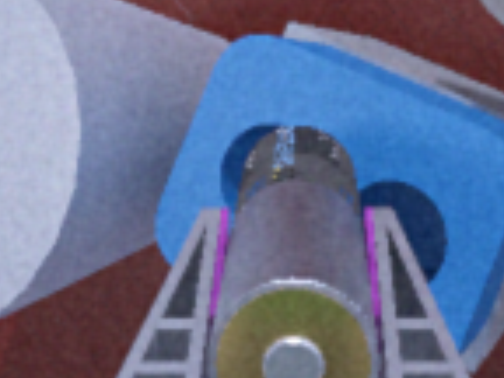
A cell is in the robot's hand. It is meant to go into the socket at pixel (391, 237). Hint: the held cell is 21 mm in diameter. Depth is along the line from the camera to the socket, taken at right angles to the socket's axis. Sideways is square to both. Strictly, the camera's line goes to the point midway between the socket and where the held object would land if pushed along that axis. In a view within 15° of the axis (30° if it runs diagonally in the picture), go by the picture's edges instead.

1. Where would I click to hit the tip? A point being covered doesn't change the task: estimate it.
[299, 180]

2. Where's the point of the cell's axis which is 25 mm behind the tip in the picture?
[297, 230]

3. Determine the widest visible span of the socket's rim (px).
117

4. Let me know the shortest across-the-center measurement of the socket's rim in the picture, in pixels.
108

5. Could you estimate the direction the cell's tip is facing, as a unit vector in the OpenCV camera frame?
[0.00, -0.09, 1.00]

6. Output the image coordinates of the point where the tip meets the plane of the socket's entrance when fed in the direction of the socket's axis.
[325, 174]

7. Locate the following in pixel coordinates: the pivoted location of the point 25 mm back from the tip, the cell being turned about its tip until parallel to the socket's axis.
[250, 191]

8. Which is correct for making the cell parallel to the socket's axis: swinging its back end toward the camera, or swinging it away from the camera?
Away

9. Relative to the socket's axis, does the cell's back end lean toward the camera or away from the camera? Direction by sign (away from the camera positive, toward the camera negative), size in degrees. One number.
-12

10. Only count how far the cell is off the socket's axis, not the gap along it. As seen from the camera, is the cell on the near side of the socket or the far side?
far

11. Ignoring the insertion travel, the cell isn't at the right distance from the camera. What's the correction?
Bring it closer to the camera.

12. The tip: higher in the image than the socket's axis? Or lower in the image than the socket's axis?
Higher

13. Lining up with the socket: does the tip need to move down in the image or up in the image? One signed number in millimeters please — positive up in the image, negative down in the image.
-15.3

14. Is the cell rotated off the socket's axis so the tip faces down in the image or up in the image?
Up

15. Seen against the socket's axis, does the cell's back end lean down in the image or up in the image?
Down

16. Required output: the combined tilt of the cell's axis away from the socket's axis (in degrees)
23
